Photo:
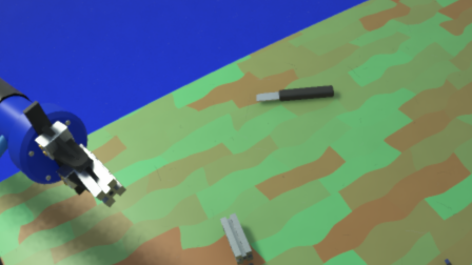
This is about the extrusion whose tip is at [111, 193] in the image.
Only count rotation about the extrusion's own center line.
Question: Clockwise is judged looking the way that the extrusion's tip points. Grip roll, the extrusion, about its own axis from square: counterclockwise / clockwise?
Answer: Clockwise
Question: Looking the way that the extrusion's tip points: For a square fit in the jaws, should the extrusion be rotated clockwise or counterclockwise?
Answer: Counterclockwise
